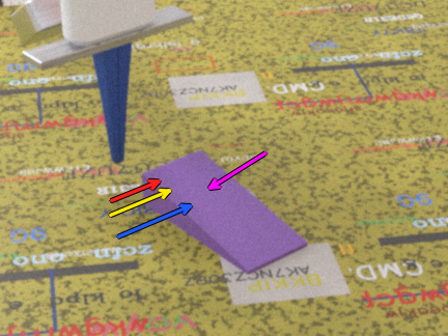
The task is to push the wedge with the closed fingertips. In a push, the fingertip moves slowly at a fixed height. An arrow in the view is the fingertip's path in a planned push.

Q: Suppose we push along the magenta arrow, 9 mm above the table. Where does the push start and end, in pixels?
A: From (265, 153) to (210, 187)

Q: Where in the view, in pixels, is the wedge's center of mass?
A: (209, 205)

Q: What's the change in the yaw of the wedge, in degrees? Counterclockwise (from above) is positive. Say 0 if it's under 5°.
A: 9
